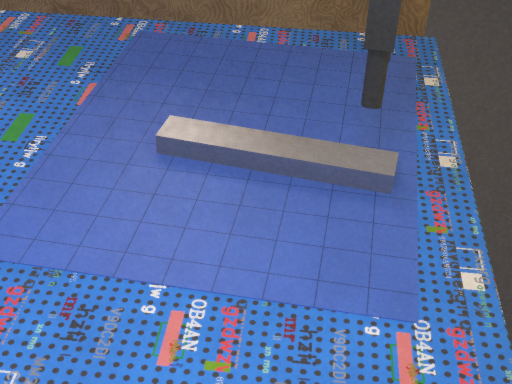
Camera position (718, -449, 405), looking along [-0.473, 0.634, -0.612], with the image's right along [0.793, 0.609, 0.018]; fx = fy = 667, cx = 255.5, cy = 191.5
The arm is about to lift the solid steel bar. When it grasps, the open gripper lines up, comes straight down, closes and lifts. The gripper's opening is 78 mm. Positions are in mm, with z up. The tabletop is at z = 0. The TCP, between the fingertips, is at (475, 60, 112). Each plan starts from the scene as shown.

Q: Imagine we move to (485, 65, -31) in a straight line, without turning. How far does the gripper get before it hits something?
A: About 114 mm

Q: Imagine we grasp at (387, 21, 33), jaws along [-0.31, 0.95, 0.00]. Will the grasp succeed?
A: No
